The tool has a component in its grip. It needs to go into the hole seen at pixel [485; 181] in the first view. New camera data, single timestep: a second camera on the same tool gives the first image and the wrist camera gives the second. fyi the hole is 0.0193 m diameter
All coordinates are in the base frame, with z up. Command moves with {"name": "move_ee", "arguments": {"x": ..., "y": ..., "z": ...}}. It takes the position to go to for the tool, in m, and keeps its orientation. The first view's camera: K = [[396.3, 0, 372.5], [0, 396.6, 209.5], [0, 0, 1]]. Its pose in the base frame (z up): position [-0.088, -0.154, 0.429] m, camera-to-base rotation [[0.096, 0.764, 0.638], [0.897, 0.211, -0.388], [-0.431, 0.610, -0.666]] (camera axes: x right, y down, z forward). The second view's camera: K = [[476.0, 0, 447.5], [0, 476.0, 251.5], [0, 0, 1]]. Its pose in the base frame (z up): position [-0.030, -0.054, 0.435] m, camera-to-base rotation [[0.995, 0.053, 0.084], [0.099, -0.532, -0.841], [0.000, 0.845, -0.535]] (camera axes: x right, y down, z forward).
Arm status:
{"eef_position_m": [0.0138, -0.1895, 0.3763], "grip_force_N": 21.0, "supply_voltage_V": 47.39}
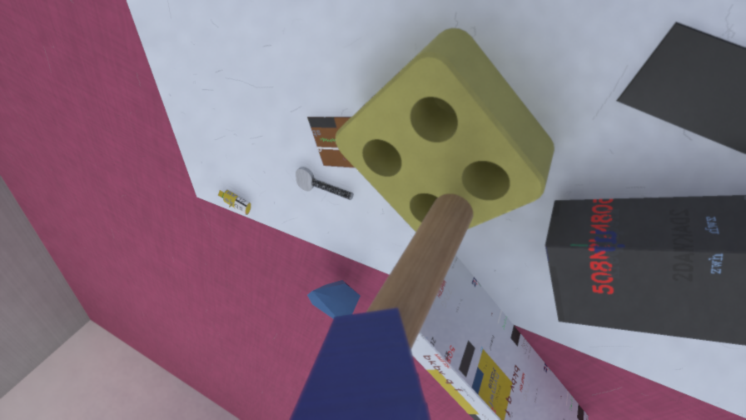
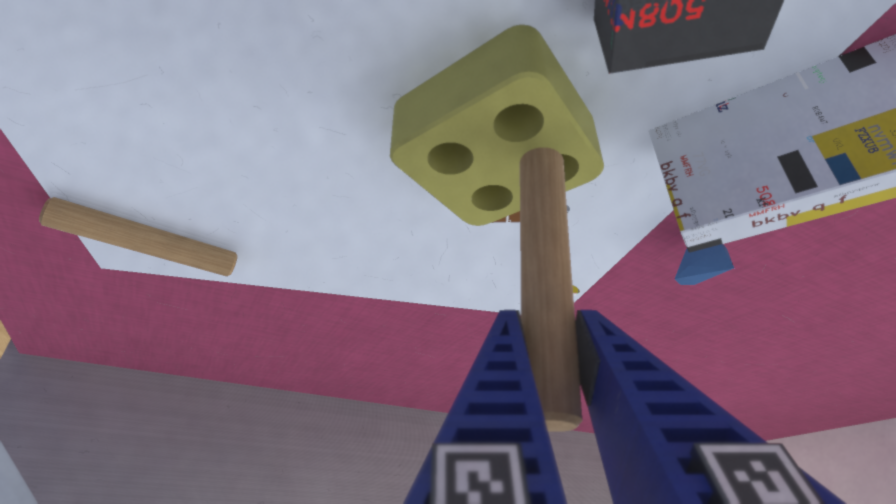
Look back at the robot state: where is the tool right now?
[0.0138, -0.1895, 0.3763]

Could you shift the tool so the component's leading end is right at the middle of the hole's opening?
{"name": "move_ee", "arguments": {"x": 0.0032, "y": -0.1796, "z": 0.3681}}
